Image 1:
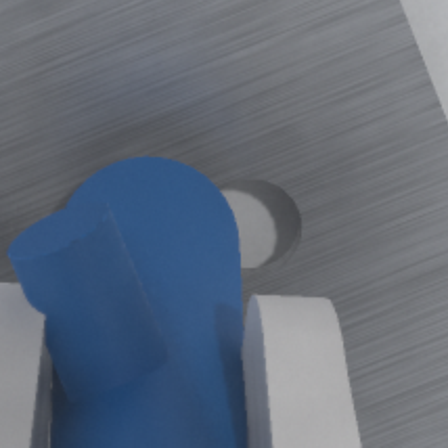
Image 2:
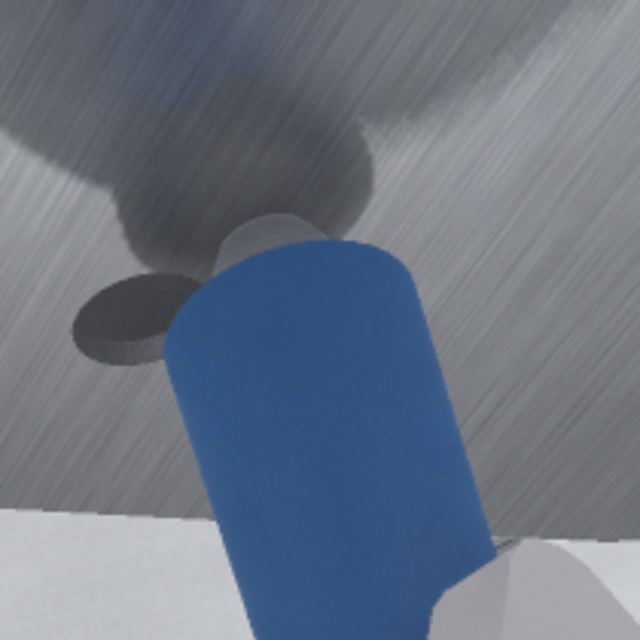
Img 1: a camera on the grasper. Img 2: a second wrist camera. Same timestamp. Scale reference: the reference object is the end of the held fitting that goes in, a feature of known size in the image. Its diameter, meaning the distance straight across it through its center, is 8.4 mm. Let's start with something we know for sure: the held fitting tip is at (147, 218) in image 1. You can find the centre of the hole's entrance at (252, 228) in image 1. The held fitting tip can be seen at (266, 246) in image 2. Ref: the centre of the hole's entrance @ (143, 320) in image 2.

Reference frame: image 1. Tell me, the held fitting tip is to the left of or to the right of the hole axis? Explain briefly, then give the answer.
Leading end at (147, 218), hole at (252, 228)
Gap along the axis ≈ 0.5 mm
Pushed straight in, it lands at (147, 216)
Its miss has a component of 102.5 px to the left
Scale that way ≈ 10.48 px/mm
Offset = 102.5 / 10.48 = 9.8 mm
Answer: Left
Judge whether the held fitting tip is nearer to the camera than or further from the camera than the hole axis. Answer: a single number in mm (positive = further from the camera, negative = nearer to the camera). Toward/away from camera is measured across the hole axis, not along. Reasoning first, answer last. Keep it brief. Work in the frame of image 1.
Image 1: leading end at (147, 218), hole at (252, 228)
Image 2: leading end at (266, 246), hole at (143, 320)
Let g be the gap along the axis, d the offset away from image 1's camera, and s the offset to the right in image 1
s ≈ -9.8 mm
In image 1 it looks -2.8 mm out along the axis: 0.36 g + 0.93 d + 0.1 s = -2.8
In image 2 it looks -2.5 mm out along the axis: 0.79 g - 0.46 d + 0.4 s = -2.5
Solving: g = 0.5 mm, d = -2.2 mm
Answer: -2.2
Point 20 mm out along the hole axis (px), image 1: (272, 321)
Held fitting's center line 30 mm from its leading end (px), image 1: (148, 371)
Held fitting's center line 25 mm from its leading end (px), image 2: (370, 577)
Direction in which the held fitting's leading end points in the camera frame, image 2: [-0.31, -0.65, 0.70]
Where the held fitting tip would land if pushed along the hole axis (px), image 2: (265, 241)
